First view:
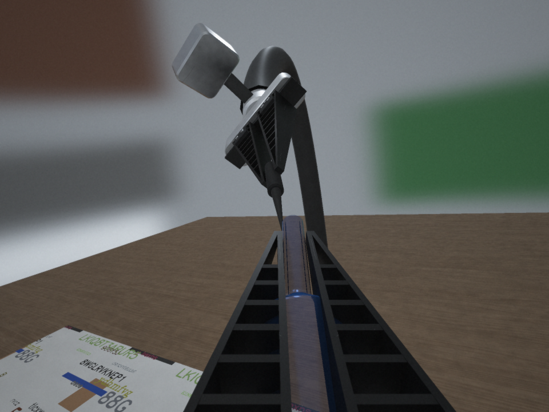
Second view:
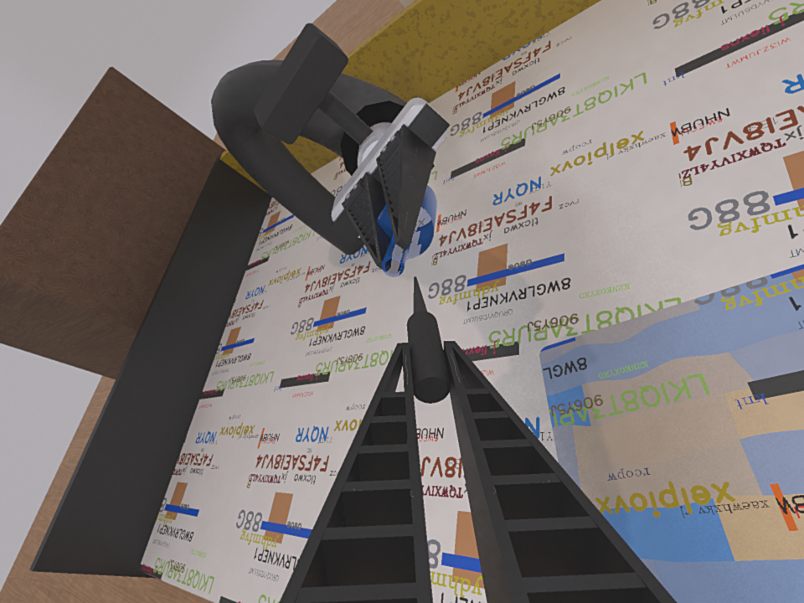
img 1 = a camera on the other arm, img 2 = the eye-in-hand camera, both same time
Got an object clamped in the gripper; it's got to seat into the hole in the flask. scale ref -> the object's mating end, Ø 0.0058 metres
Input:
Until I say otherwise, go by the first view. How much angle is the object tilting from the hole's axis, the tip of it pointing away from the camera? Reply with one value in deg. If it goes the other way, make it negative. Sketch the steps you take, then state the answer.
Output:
Tip at (282, 230)
50 mm back along its center line: (274, 183)
If it were straight, that would be at (280, 176)
The difference has a component of 6.5 px further from the camera
At about 1.4 px/mm, that's 6.5 / 1.4 = 4.6 mm
Its tail end leans asin(4.6 / 50) = 5° that way, so its tip points nearer to the camera
So: -5
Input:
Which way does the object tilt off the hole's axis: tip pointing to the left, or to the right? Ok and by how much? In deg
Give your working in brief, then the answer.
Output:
Tip at (282, 230)
50 mm back along its center line: (274, 183)
If it were straight, that would be at (280, 176)
The difference has a component of 6.8 px to the left
At about 1.64 px/mm, that's 6.8 / 1.64 = 4.1 mm
Its tail end leans asin(4.1 / 50) = 5° that way, so its tip points to the right
So: right, 5°
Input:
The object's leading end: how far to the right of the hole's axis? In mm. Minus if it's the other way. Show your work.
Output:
Tip at (282, 230), hole at (292, 223)
Gap along the axis ≈ 5.6 mm
Pushed straight in, it lands at (282, 238)
Its miss has a component of 10.6 px to the left
Scale that way ≈ 2.21 px/mm
Offset = 10.6 / 2.21 = 4.8 mm
So: -4.8
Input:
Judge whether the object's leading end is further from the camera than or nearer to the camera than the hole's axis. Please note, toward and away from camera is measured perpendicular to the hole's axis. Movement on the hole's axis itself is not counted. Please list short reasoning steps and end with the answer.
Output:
The first view: tip at (282, 230), hole at (292, 223)
The second view: tip at (415, 277), hole at (393, 266)
Let g be the gap along the axis, d the offset away from the first view's camera, and s the offset to the right in the first view
s ≈ -4.8 mm
In the first view it looks -2.9 mm out along the axis: 0.64 g - 0.77 d - 0.02 s = -2.9
In the second view it looks 9.8 mm across the axis (right is positive): 0.9 d - 0.43 s = 9.8
Solving: g = 5.7 mm, d = 8.6 mm
So: further
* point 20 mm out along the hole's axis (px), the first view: (290, 197)
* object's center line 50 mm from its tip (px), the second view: (424, 340)
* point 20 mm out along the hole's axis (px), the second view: (386, 285)
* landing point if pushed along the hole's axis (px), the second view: (416, 272)
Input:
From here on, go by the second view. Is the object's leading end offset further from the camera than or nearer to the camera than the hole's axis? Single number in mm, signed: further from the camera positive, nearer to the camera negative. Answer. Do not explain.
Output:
0.1
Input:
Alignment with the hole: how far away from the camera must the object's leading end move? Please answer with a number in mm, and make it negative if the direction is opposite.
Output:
-0.1
